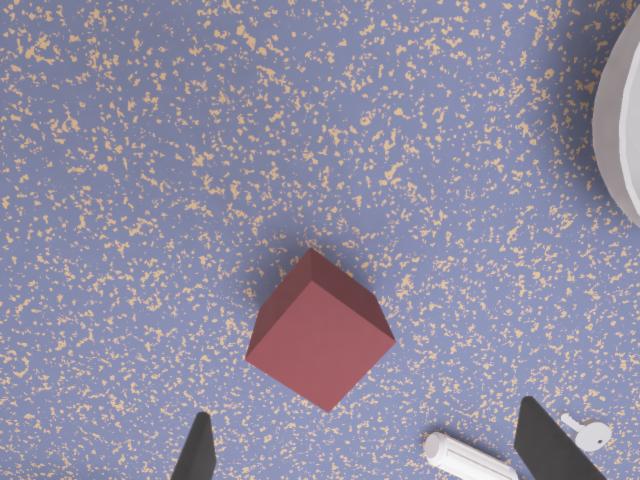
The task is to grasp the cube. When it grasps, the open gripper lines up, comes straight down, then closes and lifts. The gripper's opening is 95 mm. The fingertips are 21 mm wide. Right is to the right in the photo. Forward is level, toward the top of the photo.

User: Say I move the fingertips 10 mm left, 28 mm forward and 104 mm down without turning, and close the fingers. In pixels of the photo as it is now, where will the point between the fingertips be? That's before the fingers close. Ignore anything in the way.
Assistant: (321, 246)

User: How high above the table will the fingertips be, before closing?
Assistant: 27 mm

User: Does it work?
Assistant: No

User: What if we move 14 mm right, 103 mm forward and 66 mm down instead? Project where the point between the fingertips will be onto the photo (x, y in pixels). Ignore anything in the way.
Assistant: (381, 103)

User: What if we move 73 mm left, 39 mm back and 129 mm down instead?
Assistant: (231, 327)

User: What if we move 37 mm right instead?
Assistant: (483, 425)
